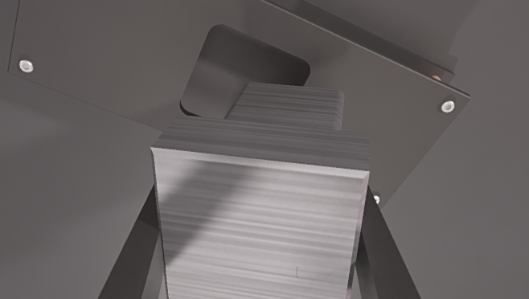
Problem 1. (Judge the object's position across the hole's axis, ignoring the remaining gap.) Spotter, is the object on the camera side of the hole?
No
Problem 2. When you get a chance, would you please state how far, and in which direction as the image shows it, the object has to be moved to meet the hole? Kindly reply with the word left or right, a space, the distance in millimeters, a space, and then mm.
left 15.0 mm
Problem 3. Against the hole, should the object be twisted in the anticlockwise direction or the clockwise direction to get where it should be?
clockwise
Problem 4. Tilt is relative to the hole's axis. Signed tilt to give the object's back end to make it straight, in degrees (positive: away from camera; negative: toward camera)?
+6°
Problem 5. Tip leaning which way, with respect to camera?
Away from the camera.
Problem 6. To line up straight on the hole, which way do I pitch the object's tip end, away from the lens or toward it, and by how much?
Toward the lens, 6°
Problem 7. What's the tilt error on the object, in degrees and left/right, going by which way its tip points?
10° right
